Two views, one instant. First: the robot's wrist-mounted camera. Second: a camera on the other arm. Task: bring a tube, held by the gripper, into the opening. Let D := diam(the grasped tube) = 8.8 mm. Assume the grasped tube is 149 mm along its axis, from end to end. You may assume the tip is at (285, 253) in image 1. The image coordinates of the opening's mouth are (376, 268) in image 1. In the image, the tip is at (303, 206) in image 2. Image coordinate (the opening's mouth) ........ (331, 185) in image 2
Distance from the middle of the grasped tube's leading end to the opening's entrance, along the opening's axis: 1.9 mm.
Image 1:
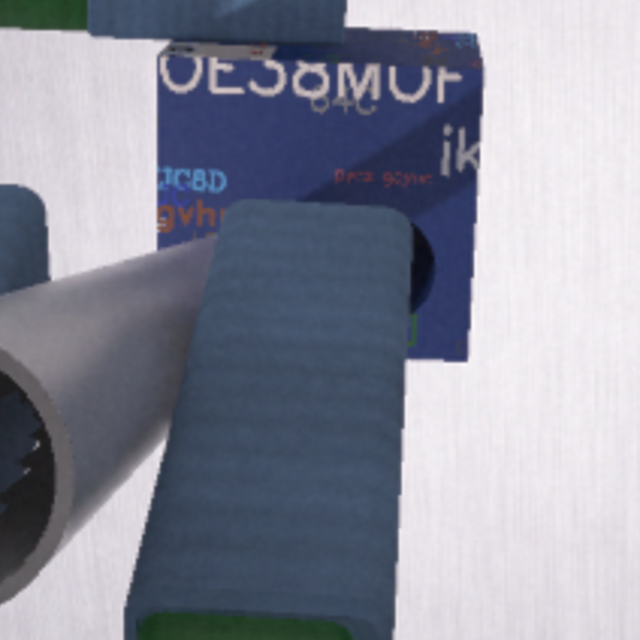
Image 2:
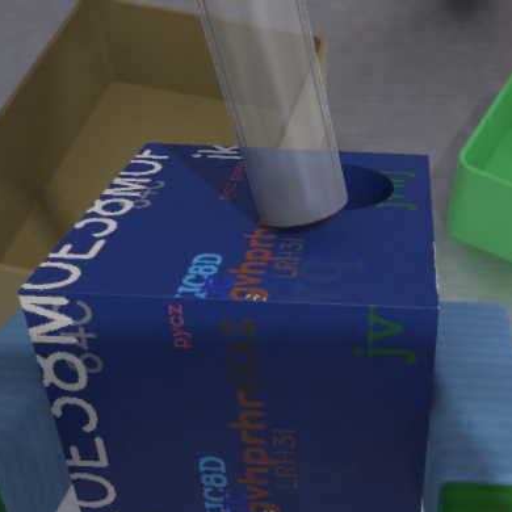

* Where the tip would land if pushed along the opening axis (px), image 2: (304, 224)
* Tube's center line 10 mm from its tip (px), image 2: (277, 104)
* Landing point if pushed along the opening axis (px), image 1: (286, 249)

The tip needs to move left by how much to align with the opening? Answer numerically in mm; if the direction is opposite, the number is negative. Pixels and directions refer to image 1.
-10.7

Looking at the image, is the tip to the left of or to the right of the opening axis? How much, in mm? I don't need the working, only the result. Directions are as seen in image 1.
10.7 mm left
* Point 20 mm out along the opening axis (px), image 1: (371, 318)

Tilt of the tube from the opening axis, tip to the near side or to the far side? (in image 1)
Far side

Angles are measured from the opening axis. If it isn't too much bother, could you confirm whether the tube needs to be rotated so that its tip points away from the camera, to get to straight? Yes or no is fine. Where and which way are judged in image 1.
No
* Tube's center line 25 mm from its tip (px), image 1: (268, 264)
